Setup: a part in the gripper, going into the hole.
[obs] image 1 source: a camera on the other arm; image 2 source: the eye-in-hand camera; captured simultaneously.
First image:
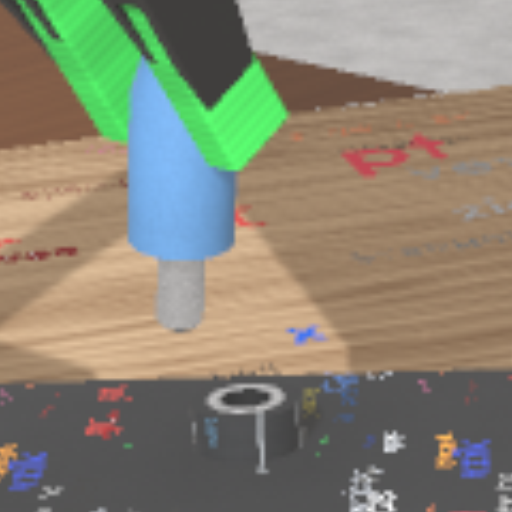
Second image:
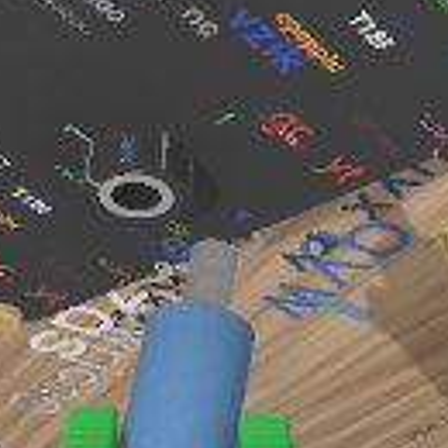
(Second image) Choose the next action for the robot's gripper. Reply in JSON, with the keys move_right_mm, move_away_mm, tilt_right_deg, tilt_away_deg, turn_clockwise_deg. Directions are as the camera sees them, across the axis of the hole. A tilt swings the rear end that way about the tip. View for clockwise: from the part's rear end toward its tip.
{"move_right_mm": -9.7, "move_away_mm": 1.0, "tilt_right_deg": 8, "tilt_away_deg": 0, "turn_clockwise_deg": 0}
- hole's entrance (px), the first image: [245, 398]
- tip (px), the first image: [179, 325]
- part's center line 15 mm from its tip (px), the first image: [182, 207]
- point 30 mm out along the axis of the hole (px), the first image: [228, 150]
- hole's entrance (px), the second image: [136, 196]
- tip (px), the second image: [216, 247]
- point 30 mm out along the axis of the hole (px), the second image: [119, 427]
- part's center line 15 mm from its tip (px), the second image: [194, 361]
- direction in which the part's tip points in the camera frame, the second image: [0.16, -0.87, 0.47]
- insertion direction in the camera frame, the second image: [0.03, -0.88, 0.47]
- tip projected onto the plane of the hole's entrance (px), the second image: [218, 196]
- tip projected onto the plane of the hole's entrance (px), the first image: [184, 382]
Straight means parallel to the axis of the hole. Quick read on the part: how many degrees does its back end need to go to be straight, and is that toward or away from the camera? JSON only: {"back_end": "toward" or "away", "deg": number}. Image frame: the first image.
{"back_end": "away", "deg": 6}
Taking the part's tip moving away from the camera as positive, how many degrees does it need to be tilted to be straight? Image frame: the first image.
-6°
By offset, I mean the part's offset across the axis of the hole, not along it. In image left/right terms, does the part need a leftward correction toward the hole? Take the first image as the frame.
No
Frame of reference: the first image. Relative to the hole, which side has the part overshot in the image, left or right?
Left
